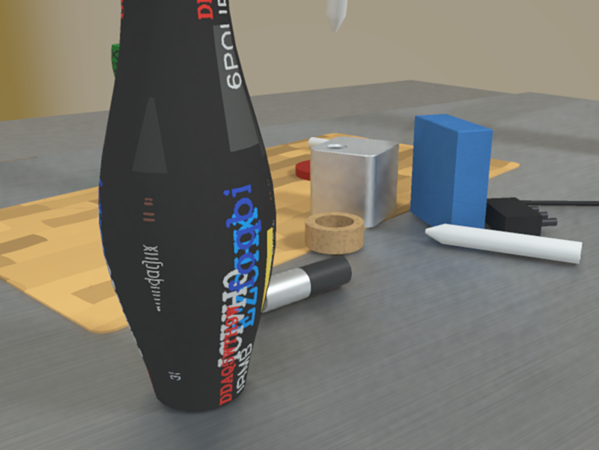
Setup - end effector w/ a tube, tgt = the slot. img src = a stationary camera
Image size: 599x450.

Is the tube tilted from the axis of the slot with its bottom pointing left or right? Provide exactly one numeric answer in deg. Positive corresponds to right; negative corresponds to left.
-6
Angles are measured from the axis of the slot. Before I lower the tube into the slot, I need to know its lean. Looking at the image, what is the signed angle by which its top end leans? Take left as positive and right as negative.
-6°
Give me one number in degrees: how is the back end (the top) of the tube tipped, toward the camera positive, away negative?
+16°
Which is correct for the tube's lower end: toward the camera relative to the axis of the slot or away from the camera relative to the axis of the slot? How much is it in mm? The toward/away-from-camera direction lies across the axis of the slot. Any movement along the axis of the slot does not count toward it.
Can't tell exactly from this view: probably between 5.0 mm toward and 7.0 mm away. I'd look again from closer, or from another side.
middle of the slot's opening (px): (335, 146)
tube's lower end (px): (334, 31)
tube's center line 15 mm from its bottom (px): (336, 5)
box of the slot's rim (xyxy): [326, 144, 345, 148]
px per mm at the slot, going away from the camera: 0.3
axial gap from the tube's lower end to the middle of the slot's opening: 67.5 mm
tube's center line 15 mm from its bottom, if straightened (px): (334, 4)
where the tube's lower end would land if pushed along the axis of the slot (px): (332, 146)
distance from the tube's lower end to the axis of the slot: 2.6 mm
